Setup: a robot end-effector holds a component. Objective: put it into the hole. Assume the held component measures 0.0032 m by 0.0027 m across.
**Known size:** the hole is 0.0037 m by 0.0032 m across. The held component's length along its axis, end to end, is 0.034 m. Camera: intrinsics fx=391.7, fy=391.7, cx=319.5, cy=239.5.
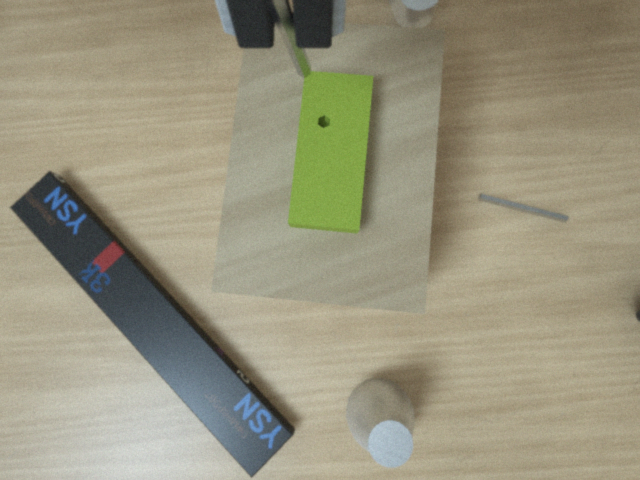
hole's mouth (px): (324, 121)
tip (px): (304, 71)
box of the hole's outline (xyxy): [318, 115, 330, 127]
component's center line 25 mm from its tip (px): (278, 3)
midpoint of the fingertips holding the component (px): (285, 31)
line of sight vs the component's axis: 23.0°
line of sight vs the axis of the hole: 23.8°
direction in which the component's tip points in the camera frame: [0.12, -0.03, 0.99]
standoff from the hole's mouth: 25 mm
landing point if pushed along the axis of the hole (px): (311, 121)

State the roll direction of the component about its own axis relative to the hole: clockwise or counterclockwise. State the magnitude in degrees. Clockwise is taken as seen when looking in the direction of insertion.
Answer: counterclockwise, 6.1°

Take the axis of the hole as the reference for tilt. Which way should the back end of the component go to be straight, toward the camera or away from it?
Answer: Away from the camera, by 8.4°.

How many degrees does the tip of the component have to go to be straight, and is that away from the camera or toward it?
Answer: 8.4°, toward the camera

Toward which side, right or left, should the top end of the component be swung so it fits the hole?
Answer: right

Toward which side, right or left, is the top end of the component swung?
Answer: left

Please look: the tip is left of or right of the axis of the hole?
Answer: left

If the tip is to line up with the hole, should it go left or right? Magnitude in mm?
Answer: right, 3 mm
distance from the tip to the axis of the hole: 3 mm
